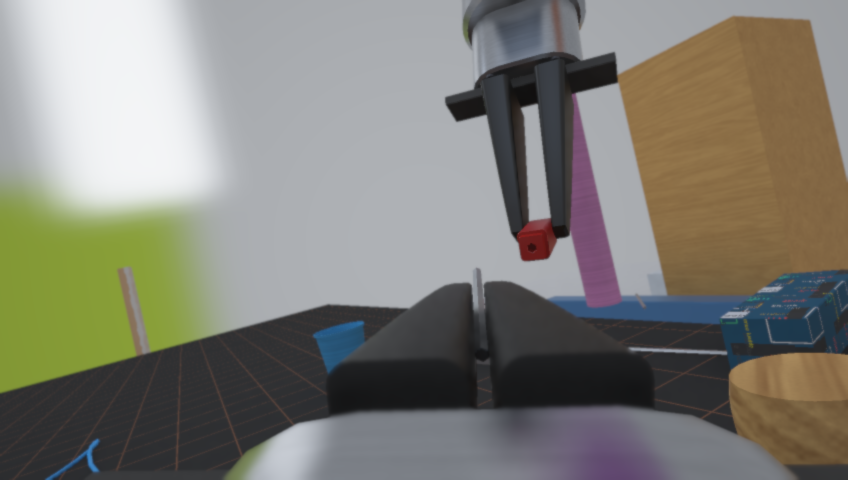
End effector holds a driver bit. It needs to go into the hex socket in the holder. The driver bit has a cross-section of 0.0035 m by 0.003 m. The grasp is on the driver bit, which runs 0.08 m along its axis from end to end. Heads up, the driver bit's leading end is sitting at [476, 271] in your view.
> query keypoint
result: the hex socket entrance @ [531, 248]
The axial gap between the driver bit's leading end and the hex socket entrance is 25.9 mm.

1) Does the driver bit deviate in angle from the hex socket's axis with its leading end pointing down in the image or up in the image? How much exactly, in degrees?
2° down
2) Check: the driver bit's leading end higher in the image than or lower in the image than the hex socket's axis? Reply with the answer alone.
Lower
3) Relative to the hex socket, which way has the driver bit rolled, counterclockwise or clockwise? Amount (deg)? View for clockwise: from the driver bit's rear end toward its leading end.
Can't tell exactly from this view: probably between 23° clockwise and 6° counterclockwise. I'd look again from closer, or from another side.
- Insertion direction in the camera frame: [0.35, -0.19, 0.92]
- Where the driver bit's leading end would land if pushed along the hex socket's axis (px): [491, 256]
